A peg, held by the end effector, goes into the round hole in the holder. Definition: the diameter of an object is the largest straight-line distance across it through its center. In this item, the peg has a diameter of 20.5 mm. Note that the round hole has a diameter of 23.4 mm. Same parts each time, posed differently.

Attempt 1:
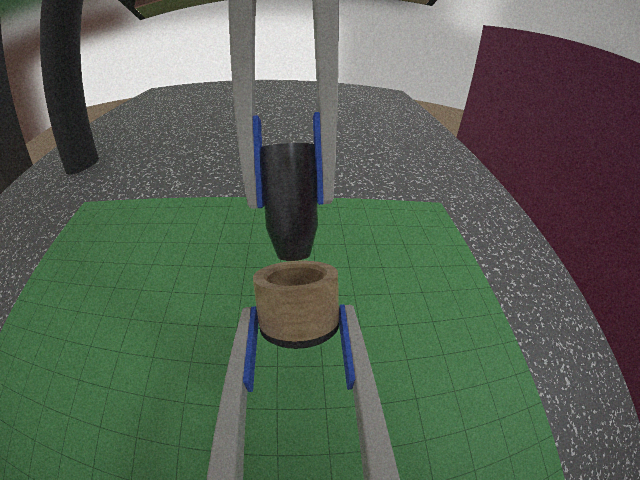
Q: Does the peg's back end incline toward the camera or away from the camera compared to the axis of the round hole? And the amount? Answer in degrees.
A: 0°

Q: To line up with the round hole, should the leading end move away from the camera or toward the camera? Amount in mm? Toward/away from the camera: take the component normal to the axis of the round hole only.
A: 0.0 mm

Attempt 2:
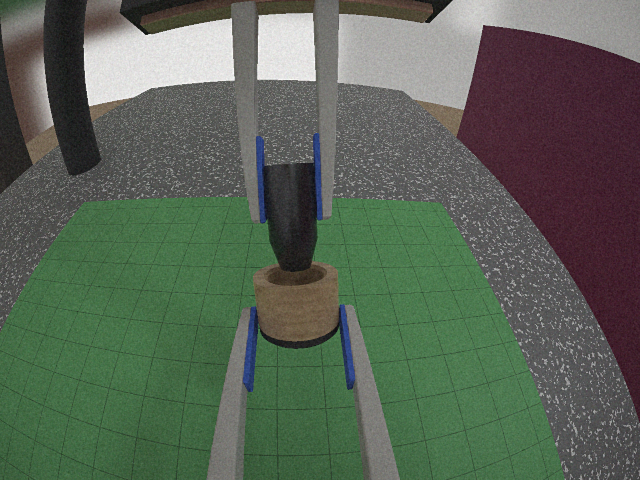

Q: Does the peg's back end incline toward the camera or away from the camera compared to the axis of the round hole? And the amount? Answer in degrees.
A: 0°

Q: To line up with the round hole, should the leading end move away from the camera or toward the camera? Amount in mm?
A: toward, 7.2 mm

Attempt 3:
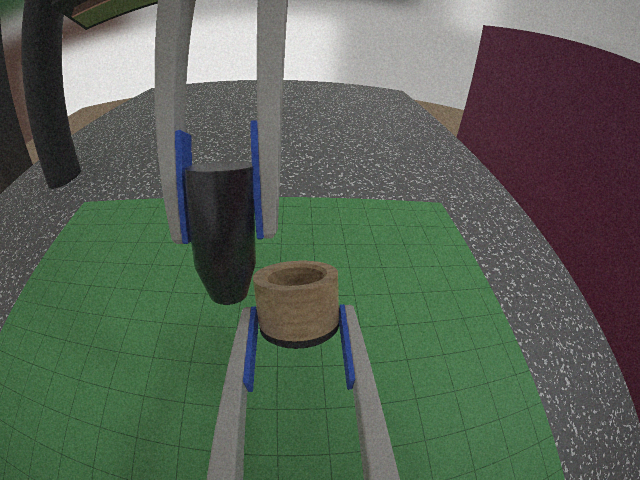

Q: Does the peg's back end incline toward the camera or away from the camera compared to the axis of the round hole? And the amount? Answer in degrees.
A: toward, 10°

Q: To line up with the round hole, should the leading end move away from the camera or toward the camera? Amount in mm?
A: away, 17.4 mm
